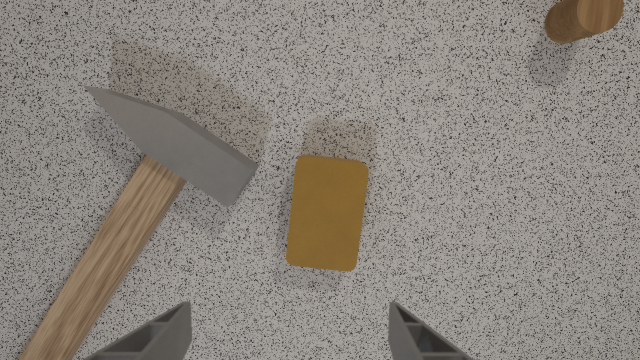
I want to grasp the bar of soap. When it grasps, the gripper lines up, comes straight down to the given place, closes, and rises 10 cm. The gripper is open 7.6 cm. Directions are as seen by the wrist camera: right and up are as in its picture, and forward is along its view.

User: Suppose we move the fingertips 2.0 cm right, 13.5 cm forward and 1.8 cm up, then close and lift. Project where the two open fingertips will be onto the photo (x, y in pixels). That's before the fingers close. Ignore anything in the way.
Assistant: (279, 229) and (382, 230)

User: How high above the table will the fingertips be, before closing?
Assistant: 1.2 cm

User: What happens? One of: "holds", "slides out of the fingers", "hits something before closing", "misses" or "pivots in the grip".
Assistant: holds

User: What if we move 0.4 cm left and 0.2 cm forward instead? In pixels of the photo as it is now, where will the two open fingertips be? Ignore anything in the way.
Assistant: (183, 319) and (377, 319)

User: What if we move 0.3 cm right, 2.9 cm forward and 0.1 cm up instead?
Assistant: (219, 294) and (383, 295)
